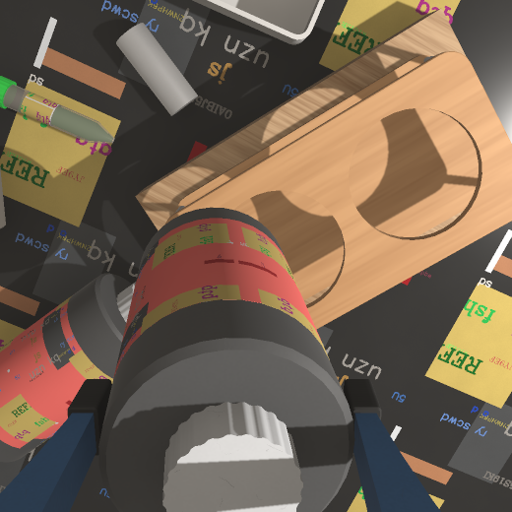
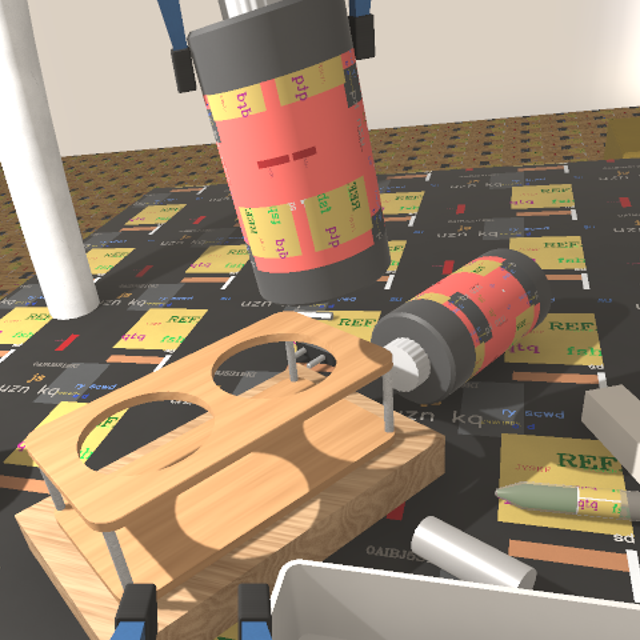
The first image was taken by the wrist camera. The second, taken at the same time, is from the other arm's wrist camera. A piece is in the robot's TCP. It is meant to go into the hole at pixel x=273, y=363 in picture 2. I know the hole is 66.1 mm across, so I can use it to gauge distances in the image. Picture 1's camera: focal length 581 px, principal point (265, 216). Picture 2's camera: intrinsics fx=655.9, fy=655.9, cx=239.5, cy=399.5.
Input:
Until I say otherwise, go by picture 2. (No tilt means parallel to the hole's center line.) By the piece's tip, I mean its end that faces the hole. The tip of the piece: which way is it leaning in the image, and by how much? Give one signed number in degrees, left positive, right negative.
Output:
-7°
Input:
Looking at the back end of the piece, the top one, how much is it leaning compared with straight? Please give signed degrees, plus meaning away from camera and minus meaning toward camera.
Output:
+3°
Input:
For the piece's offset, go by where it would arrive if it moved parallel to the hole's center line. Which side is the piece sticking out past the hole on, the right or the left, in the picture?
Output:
right
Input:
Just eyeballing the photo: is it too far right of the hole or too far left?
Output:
It's too far right.
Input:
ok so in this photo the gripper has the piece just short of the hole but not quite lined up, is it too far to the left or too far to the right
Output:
too far to the right
